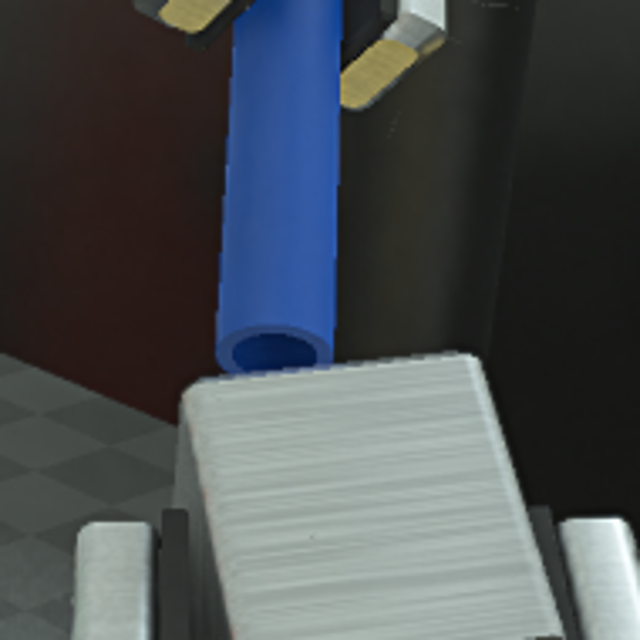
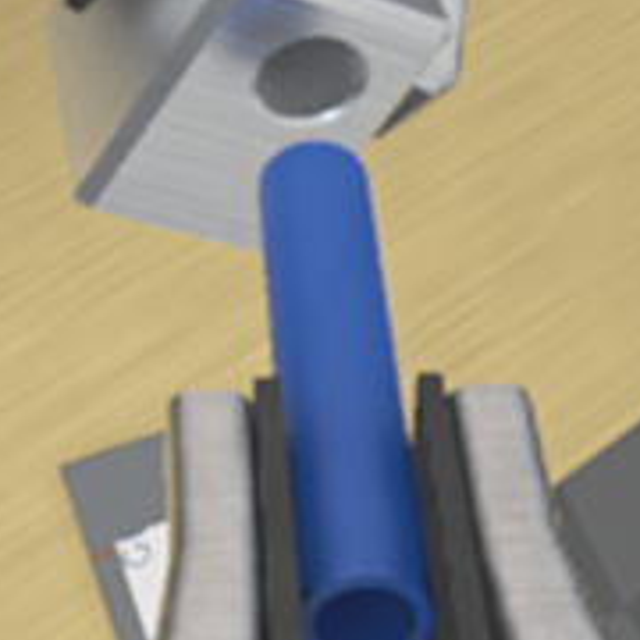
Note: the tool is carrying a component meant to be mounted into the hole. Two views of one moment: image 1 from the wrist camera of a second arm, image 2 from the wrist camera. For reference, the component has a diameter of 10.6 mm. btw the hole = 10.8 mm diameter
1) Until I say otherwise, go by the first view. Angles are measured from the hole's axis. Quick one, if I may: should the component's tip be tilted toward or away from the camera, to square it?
Toward
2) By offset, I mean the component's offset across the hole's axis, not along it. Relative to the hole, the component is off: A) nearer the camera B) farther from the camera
B
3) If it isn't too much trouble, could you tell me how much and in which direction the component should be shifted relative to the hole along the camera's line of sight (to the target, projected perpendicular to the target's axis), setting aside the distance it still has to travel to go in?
4 mm toward the camera
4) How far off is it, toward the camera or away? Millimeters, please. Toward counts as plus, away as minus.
-4 mm
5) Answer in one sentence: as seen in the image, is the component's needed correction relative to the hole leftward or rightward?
Its needed correction is rightward.
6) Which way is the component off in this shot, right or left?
It's off to the left.
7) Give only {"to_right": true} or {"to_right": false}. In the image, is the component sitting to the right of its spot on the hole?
{"to_right": false}
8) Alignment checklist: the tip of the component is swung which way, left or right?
left
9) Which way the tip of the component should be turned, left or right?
It should be turned to the right.
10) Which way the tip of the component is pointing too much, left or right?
It points too much to the left.
